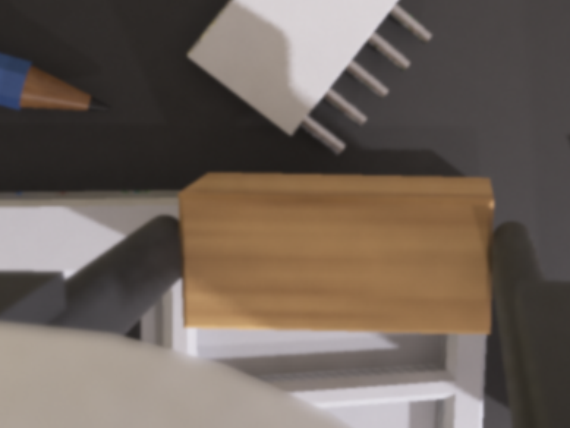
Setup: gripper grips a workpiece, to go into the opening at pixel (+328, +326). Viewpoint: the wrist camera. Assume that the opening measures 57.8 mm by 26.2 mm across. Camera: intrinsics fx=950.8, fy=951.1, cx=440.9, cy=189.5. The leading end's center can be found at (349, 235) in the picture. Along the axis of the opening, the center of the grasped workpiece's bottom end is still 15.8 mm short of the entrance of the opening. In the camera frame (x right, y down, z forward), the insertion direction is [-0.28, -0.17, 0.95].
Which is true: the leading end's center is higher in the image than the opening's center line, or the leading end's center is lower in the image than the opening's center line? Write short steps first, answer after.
Leading end at (349, 235), opening at (328, 326)
Gap along the axis ≈ 15.8 mm
Pushed straight in, it lands at (336, 220)
Its miss has a component of 105.8 px toward the top of the picture
Scale that way ≈ 4.31 px/mm
Offset = 105.8 / 4.31 = 24.5 mm
=> higher

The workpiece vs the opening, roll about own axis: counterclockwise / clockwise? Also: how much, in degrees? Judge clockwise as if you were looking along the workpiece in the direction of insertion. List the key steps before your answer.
Across its leading end, its midline runs from (216, 232) to (483, 237)
Matched to the opening, that would run from (216, 229) to (483, 241)
So it's rolled about 1° counterclockwise
=> 1° counterclockwise

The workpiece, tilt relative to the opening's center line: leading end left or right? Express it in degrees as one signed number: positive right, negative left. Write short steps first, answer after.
Leading end at (349, 235)
20 mm back along its center line: (338, 260)
If it were straight, that would be at (369, 258)
The difference has a component of 30.9 px left
At about 5.29 px/mm, that's 30.9 / 5.29 = 5.8 mm
Its rear end leans asin(5.8 / 20) = 17° that way, so its leading end points right
=> 17

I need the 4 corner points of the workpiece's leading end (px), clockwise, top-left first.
(215, 176), (484, 181), (481, 292), (218, 287)

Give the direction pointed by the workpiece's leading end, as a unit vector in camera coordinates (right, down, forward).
[0.01, -0.19, 0.98]
